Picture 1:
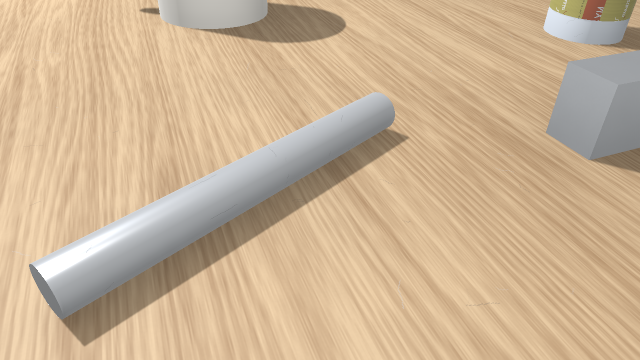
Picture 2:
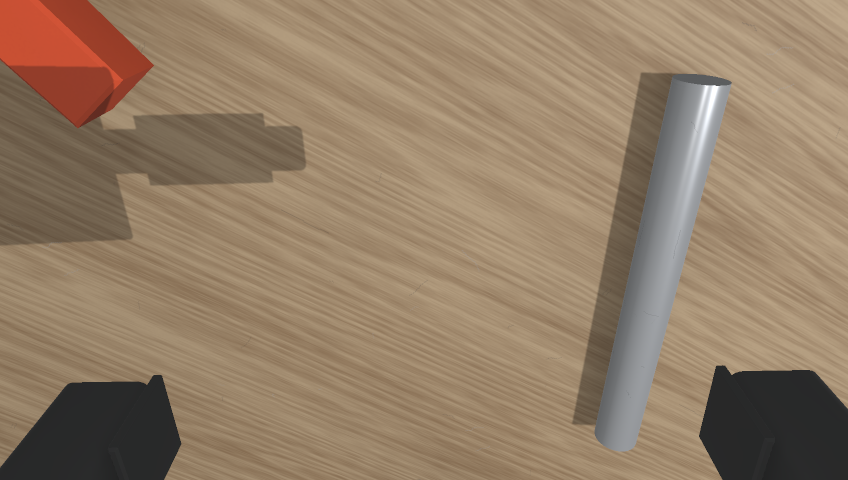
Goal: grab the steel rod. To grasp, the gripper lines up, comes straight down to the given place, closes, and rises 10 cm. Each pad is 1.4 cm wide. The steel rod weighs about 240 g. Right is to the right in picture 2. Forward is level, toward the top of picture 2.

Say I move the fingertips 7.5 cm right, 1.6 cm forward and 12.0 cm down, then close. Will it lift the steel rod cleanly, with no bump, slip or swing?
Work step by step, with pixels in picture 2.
Open fingertips: (541, 106) and (796, 100)
Their height above the table: 0.3 cm
Way in: clear.
The fingers overlap it by 1.3 cm from their tips.
Width at the pads: 1.6 cm
Once gripped, the pads press on it head-on.
Weight: about 240 g
Center of mass: (651, 285), 6.4 cm horizontally from the middle of where it's gripped
The pads can hold that.
Answer: Yes.

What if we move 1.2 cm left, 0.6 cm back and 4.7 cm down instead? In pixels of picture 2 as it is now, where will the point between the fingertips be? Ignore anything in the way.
(379, 279)

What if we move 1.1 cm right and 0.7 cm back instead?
(507, 438)

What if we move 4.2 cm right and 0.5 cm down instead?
(701, 383)

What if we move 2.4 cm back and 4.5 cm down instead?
(433, 349)

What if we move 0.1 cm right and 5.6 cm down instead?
(438, 237)

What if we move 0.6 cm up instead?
(438, 435)
